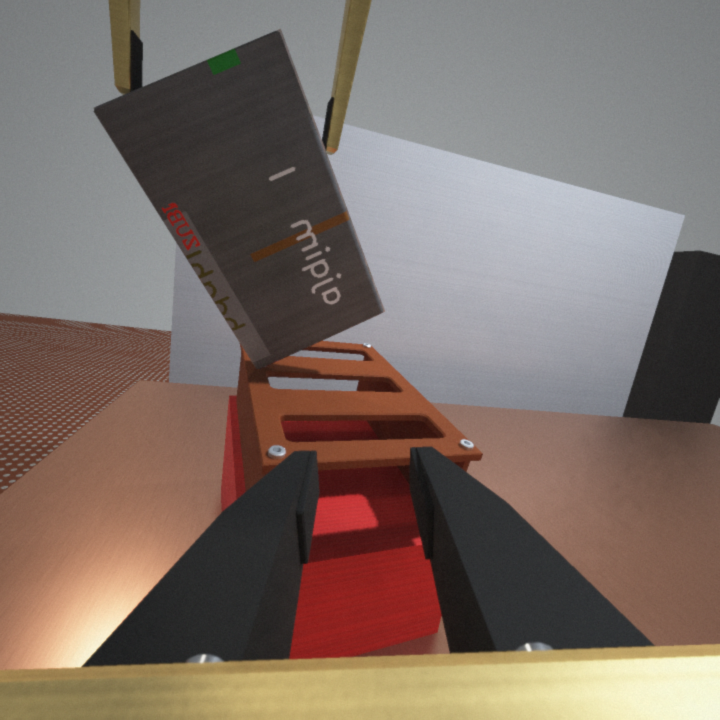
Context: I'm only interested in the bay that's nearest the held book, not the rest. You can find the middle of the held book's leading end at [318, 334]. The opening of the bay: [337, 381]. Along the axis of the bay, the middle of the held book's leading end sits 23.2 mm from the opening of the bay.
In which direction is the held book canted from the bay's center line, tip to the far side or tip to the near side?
far side
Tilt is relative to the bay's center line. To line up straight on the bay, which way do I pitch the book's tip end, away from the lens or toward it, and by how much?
Toward the lens, 13°
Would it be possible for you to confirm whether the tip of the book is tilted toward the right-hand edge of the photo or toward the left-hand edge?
It is tilted toward the right-hand edge.
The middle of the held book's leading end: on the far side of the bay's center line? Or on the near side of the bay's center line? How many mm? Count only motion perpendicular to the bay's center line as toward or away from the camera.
4 mm to the far side
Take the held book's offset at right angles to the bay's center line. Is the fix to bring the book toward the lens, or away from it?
Toward the lens, 4 mm.
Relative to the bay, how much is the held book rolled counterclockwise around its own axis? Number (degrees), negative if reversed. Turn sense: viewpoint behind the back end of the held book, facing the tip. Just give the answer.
-7
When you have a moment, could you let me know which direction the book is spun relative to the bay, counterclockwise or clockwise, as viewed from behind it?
Clockwise
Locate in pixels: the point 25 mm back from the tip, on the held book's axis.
[298, 293]
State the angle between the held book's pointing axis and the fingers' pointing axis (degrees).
35
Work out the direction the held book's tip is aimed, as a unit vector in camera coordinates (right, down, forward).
[0.35, 0.79, 0.50]
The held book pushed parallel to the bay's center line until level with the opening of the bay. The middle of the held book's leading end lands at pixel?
[311, 373]
